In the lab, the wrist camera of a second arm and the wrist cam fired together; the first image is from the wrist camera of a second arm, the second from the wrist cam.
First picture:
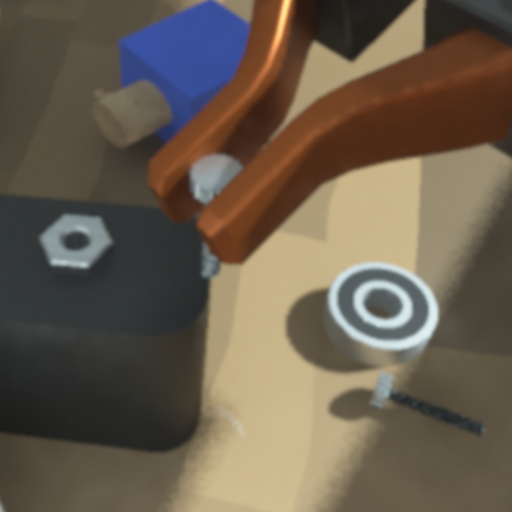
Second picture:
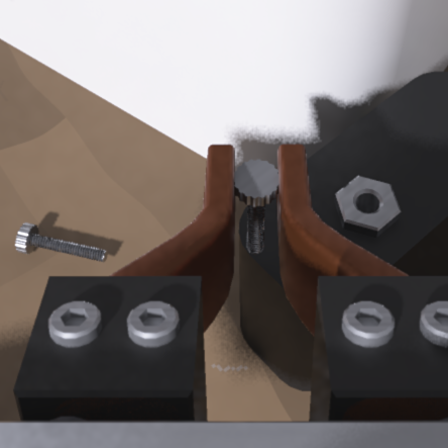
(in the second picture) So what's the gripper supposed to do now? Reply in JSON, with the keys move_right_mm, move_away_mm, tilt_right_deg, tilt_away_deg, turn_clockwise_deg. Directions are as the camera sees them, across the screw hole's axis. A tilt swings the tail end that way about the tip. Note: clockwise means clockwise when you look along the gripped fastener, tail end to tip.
{"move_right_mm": 18.8, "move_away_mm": 14.0, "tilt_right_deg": 0, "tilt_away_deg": 0, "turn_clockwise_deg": 0}
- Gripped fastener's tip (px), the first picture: [210, 271]
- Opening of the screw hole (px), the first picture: [75, 238]
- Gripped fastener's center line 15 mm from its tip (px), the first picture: [215, 203]
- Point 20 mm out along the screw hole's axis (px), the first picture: [62, 147]
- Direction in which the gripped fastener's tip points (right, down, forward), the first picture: [0.04, 0.61, 0.79]
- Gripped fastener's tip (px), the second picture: [255, 247]
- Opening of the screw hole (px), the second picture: [368, 201]
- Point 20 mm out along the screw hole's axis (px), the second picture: [383, 134]
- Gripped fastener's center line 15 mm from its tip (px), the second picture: [256, 199]
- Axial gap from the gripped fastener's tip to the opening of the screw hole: 2.2 mm
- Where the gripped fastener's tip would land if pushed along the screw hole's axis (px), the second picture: [255, 253]
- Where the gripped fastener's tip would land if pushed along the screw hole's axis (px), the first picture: [210, 279]
